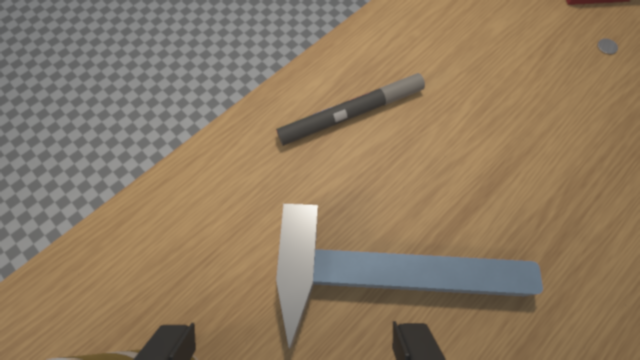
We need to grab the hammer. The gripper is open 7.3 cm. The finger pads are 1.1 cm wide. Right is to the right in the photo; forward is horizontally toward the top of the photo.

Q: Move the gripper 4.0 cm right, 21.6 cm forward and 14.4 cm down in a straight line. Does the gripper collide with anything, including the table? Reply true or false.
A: true
